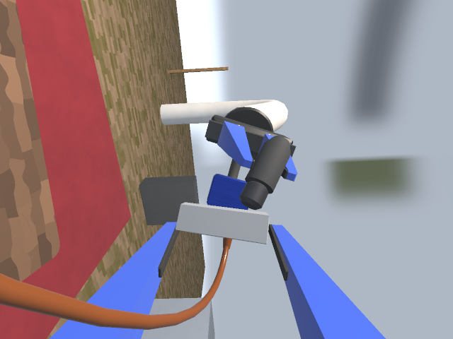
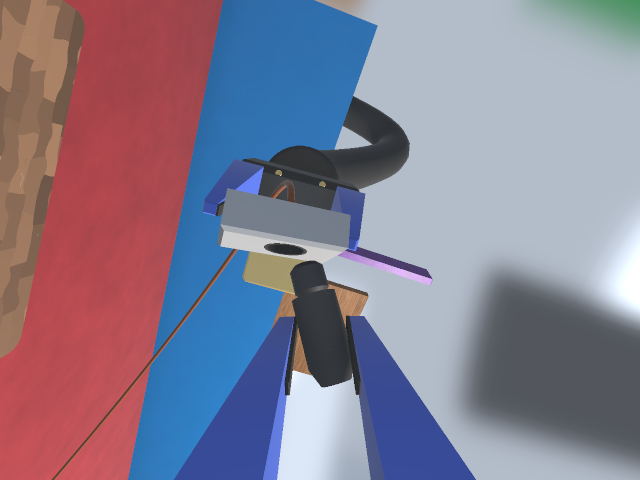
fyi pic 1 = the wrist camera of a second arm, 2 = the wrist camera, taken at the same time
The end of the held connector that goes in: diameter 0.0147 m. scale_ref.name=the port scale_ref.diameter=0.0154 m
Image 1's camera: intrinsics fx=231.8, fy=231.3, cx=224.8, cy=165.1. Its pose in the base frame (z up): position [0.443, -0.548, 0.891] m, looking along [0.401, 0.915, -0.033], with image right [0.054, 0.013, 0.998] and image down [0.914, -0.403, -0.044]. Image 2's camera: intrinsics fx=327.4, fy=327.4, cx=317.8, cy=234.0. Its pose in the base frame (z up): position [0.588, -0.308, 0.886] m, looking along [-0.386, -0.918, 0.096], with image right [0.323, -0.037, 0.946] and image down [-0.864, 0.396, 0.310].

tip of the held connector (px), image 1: [248, 205]
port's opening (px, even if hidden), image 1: [231, 211]
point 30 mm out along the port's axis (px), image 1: [238, 165]
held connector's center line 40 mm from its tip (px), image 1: [275, 151]
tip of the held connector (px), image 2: [305, 264]
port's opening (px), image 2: [285, 249]
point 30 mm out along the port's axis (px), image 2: [276, 324]
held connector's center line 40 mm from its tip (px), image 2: [330, 359]
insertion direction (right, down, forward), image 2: [0.09, -0.95, 0.31]
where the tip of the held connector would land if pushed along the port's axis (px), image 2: [306, 256]
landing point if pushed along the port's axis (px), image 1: [247, 212]

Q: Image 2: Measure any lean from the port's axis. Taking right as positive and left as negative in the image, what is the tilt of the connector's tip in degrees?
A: -20.1°

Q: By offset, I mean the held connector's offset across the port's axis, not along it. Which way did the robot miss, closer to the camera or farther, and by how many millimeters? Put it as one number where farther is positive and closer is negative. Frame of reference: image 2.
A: +7.2 mm

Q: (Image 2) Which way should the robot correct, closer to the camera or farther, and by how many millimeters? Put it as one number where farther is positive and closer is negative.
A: -7.2 mm

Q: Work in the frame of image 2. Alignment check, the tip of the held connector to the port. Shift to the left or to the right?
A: left

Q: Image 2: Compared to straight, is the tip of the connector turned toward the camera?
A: No

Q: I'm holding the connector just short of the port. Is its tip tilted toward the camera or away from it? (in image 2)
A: Away from the camera.

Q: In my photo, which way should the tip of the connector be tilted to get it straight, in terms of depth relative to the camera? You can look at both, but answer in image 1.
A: Away from the camera

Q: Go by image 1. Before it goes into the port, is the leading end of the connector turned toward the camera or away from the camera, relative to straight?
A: toward

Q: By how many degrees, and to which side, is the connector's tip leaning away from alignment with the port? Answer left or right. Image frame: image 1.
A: 19.6 degrees, left

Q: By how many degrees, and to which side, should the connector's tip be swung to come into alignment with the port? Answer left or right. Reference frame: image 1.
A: 19.6 degrees, right
